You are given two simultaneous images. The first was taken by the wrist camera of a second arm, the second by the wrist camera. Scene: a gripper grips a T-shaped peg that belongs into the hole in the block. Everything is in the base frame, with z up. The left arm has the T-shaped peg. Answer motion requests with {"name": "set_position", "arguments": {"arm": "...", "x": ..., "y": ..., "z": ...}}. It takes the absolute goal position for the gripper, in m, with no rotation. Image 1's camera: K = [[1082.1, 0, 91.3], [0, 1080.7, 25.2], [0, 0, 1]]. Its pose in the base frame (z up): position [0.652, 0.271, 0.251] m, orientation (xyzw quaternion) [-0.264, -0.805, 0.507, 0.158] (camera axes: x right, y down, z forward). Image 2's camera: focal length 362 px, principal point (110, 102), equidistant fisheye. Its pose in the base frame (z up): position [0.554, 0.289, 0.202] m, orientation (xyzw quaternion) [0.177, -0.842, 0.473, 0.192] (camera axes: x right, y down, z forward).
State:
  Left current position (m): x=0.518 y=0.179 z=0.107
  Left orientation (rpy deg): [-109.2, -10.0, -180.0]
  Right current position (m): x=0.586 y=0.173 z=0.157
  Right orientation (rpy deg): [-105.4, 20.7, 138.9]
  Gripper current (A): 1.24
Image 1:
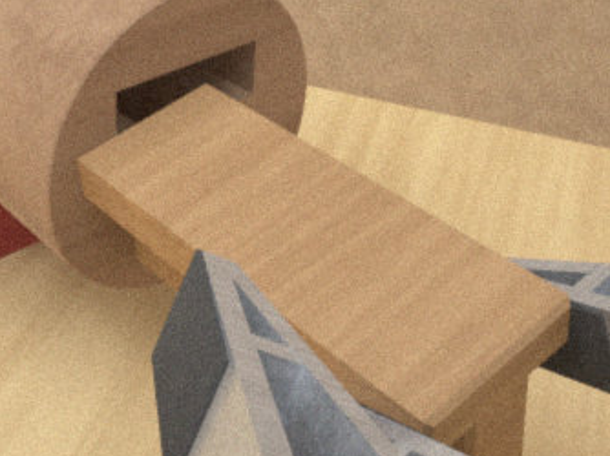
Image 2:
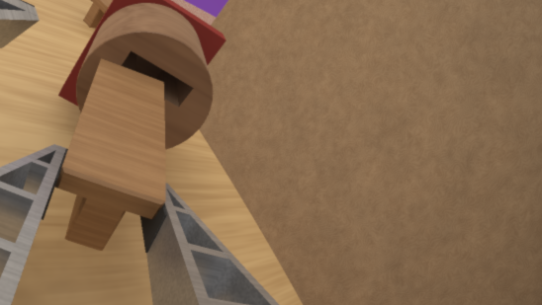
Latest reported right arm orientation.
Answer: [-105.4, 20.7, 138.9]

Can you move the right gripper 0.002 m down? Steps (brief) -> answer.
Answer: Now at x=0.586 y=0.173 z=0.157
Move by x=0.000 y=0.000 z=-0.002
x: 0.586 + 0.000 = 0.586
y: 0.173 + 0.000 = 0.173
z: 0.157 - 0.002 = 0.155
Answer: {"name": "set_position", "arguments": {"arm": "right", "x": 0.586, "y": 0.173, "z": 0.155}}

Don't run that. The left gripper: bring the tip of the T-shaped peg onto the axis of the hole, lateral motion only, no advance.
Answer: {"name": "set_position", "arguments": {"arm": "left", "x": 0.507, "y": 0.179, "z": 0.114}}
